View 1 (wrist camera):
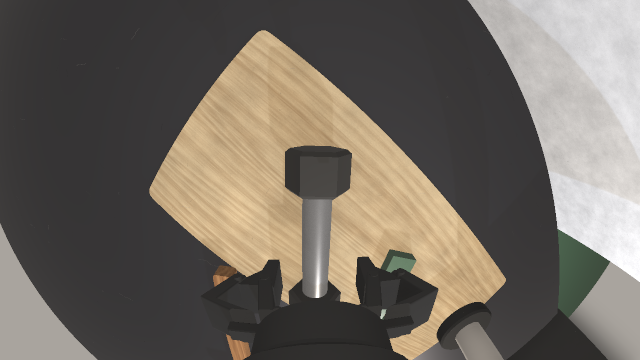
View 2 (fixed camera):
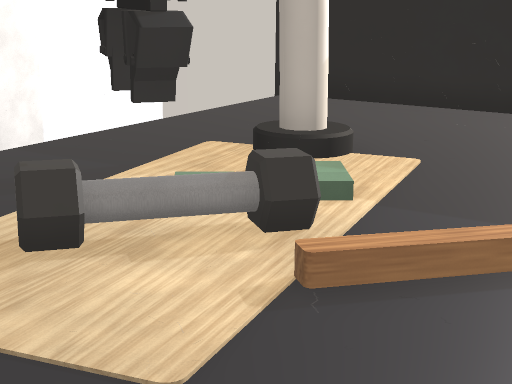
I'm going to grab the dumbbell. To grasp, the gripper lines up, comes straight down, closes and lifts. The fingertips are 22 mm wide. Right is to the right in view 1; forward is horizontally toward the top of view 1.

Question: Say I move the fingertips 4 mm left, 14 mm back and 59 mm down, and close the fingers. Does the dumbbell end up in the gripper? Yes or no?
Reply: Yes
